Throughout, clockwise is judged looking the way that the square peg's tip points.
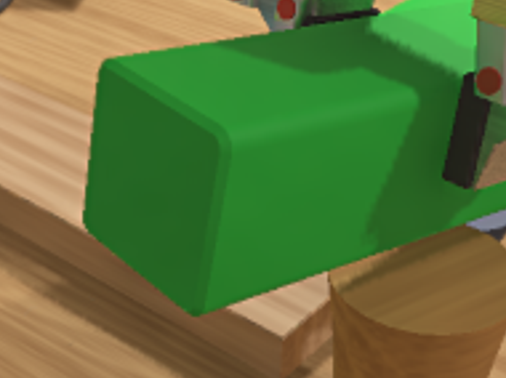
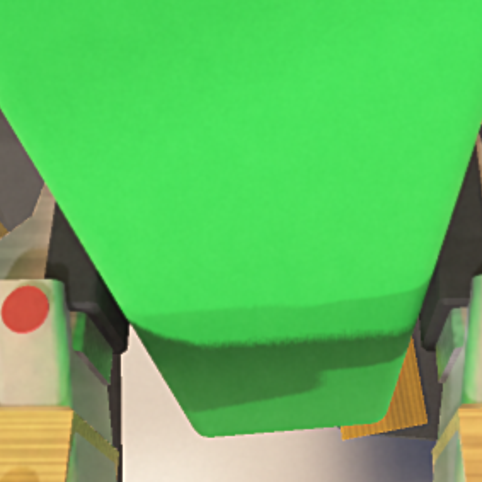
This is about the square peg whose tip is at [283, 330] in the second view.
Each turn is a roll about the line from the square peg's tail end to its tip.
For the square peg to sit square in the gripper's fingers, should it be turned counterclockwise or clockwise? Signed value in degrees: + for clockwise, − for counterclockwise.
4

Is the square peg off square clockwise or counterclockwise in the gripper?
Counterclockwise
